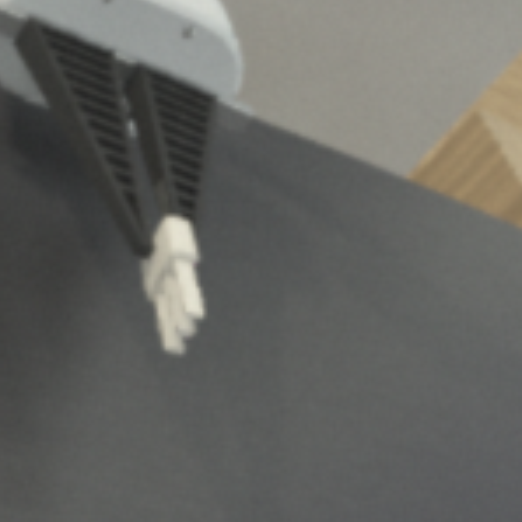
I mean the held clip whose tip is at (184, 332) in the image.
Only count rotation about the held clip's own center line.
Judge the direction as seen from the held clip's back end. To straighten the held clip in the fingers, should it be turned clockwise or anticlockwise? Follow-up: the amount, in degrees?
anticlockwise, 8°
